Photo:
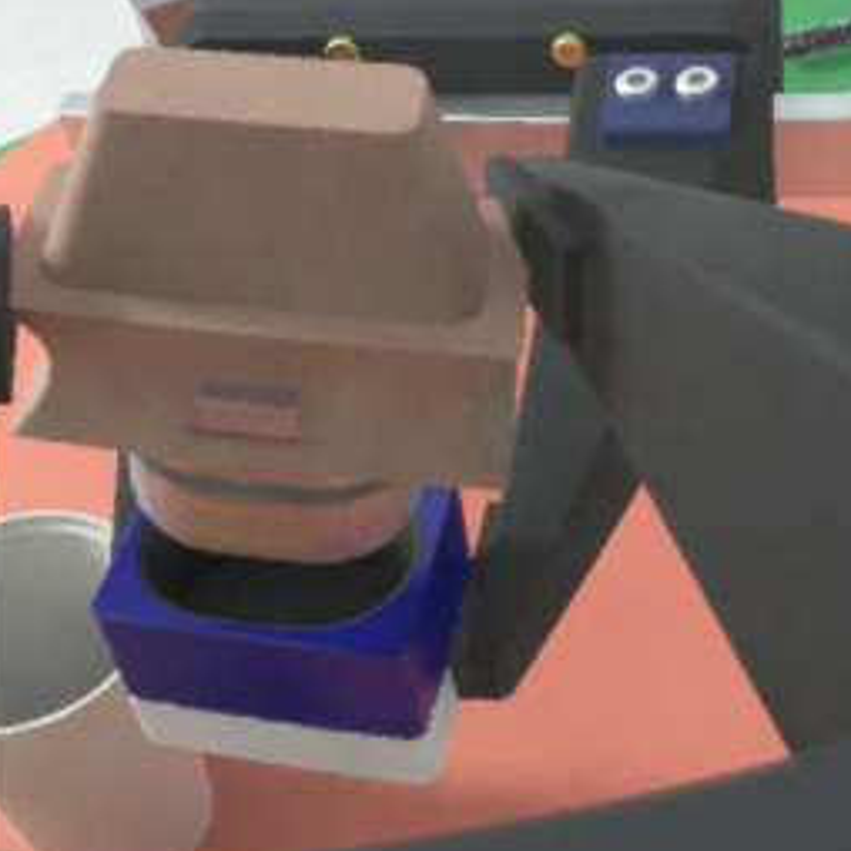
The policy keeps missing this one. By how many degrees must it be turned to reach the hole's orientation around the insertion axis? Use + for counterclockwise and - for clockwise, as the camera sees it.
-8°
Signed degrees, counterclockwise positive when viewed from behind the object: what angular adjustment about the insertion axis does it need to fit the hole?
-8
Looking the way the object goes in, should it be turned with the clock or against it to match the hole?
With it
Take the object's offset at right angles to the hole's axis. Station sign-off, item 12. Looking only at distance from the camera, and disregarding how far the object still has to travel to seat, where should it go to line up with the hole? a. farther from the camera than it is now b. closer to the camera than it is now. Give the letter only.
a
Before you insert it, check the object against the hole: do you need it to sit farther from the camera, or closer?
Farther
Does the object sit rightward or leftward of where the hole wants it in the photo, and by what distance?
Rightward, 1.7 mm
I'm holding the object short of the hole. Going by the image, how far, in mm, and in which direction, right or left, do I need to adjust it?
1.7 mm, left
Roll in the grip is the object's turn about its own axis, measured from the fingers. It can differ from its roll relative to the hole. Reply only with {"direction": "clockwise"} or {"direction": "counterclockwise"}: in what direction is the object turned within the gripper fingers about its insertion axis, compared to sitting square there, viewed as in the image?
{"direction": "clockwise"}
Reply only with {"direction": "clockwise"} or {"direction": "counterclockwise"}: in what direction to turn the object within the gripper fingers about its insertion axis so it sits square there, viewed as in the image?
{"direction": "counterclockwise"}
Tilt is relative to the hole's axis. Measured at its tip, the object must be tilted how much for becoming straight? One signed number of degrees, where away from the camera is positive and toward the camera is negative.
-4°
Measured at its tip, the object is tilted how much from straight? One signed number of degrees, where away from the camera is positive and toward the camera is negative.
+4°
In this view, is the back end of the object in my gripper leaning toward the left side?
No
